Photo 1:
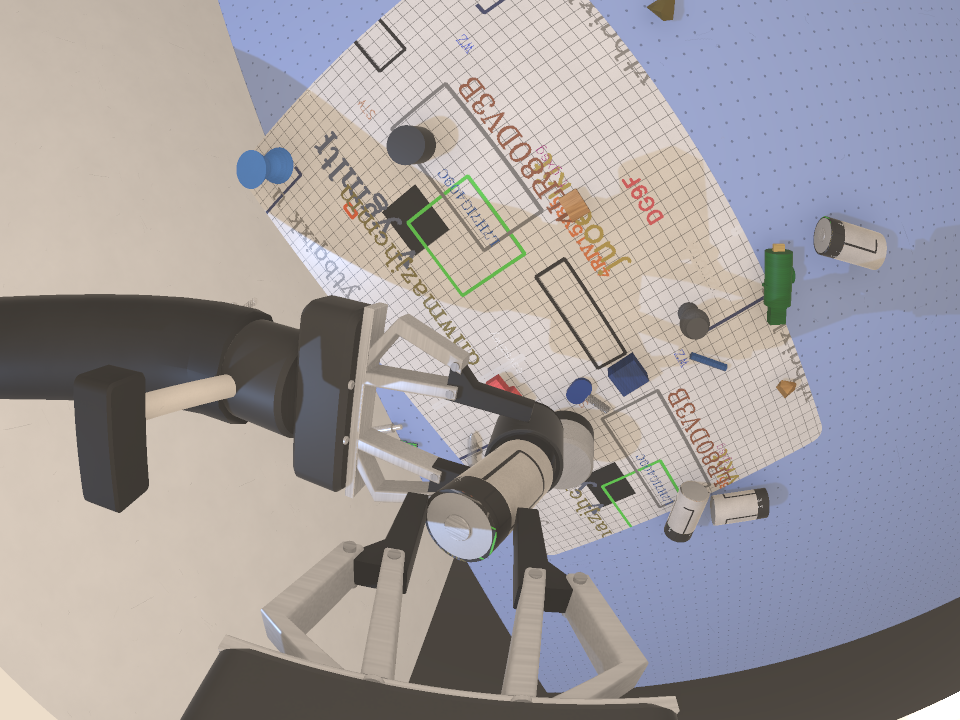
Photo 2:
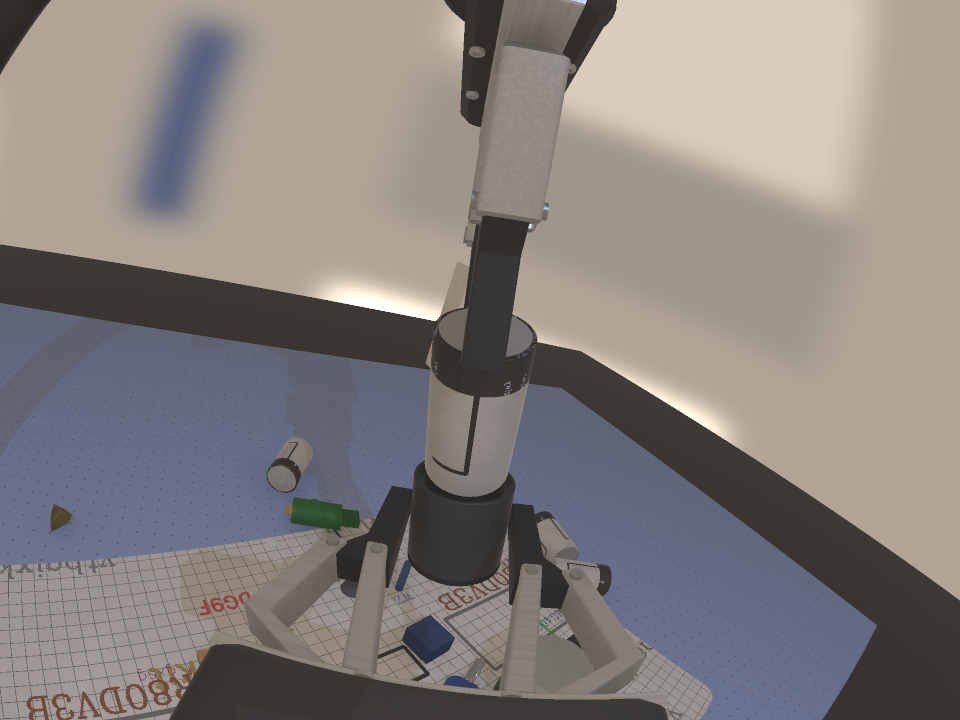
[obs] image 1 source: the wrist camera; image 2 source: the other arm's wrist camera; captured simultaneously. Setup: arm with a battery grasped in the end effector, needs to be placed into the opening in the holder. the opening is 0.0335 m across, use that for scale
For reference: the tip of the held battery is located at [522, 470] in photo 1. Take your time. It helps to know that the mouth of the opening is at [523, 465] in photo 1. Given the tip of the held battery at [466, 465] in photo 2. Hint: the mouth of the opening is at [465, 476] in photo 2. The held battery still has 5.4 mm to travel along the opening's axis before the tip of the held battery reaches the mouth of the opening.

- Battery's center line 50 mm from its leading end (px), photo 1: [472, 515]
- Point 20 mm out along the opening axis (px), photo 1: [519, 485]
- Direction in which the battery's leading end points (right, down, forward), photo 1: [0.48, -0.17, 0.86]
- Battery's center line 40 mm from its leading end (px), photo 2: [478, 384]
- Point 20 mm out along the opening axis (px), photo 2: [471, 431]
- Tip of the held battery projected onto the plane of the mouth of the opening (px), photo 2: [465, 476]
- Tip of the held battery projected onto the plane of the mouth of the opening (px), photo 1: [523, 465]
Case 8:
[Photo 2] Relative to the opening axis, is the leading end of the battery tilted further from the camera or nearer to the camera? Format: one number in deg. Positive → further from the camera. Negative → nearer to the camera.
+20
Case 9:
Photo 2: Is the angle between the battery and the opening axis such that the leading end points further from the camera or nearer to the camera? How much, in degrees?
Further, 20 degrees
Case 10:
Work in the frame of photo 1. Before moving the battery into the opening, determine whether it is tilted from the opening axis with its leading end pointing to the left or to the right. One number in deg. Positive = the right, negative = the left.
+19
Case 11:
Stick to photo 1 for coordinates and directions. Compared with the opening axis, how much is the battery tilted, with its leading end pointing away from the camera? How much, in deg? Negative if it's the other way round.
+2
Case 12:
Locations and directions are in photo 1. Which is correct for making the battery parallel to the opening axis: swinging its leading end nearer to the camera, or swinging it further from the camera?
Nearer
